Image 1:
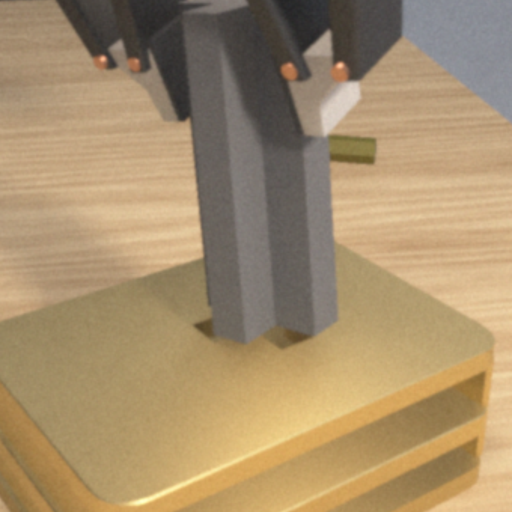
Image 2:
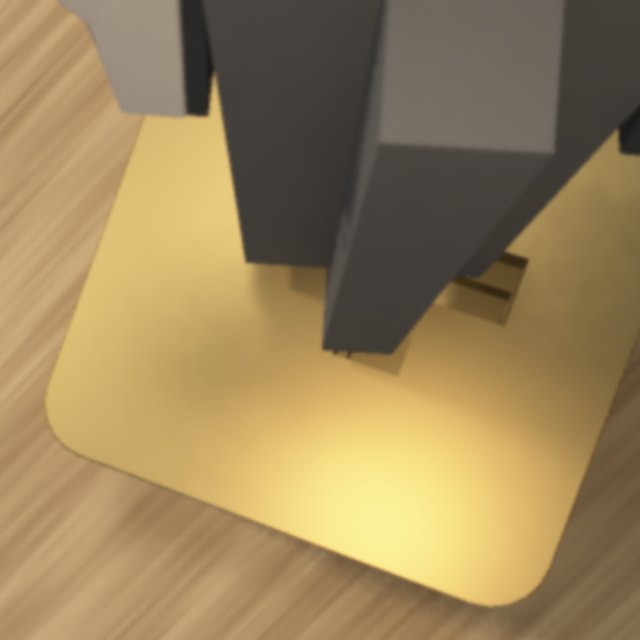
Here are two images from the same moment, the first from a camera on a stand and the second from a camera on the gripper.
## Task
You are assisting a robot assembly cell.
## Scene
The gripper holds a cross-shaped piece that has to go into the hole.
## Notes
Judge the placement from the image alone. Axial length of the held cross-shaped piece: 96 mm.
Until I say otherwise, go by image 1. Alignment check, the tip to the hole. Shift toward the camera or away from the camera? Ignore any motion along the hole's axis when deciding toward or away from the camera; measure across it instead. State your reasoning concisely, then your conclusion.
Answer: Image 1: tip at (271, 313), hole at (257, 314)
Image 2: tip at (364, 235), hole at (405, 256)
Let g be the gap along the axis, d the offset away from image 1's camera, and s the offset to the right in image 1
s ≈ 4.4 mm
In image 1 it looks 0.4 mm out along the axis: 0.86 g + 0.51 d = 0.4
In image 2 it looks 3.4 mm out along the axis: 0.27 g - 0.78 d - 0.56 s = 3.4
Solving: g = 4.1 mm, d = -6.1 mm
Answer: Away

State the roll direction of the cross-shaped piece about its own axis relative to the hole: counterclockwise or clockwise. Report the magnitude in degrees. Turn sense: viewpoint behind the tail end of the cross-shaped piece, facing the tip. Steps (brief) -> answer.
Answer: Across its tip, its midline runs from (220, 299) to (327, 328)
Matched to the hole, that would run from (233, 293) to (313, 335)
So it's rolled about 16° counterclockwise
Answer: Counterclockwise, 16°

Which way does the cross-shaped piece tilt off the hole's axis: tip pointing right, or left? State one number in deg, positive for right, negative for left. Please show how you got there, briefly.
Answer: Tip at (271, 313)
50 mm back along its center line: (259, 158)
If it were straight, that would be at (273, 163)
The difference has a component of 14.5 px left
At about 3.45 px/mm, that's 14.5 / 3.45 = 4.2 mm
Its tail end leans asin(4.2 / 50) = 5° that way, so its tip points right
Answer: 5

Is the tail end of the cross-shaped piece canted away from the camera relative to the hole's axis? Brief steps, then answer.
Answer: If it were straight, the cross-shaped piece would be seen about 59° from end-on
It's seen about 64° from end-on
Its tail end leans 64 - 59 = 5° away from the camera, so its tip points toward the camera
Answer: Yes
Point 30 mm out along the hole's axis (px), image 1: (258, 228)
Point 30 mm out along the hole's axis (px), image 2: (407, 198)
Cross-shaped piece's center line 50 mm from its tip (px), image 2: (401, 120)
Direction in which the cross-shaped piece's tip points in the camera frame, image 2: [0.02, -0.01, 1.00]
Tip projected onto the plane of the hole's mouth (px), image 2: (365, 242)
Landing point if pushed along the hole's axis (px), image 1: (271, 324)

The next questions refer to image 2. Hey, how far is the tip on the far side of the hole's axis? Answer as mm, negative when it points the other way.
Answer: 2.9

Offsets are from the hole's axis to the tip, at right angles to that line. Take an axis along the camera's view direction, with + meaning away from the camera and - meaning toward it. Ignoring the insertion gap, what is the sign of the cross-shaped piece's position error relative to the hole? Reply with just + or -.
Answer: +
